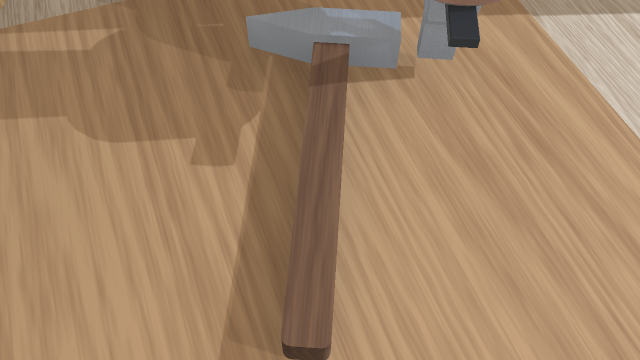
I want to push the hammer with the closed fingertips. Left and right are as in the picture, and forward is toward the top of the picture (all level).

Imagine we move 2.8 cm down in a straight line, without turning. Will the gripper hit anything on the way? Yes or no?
Yes
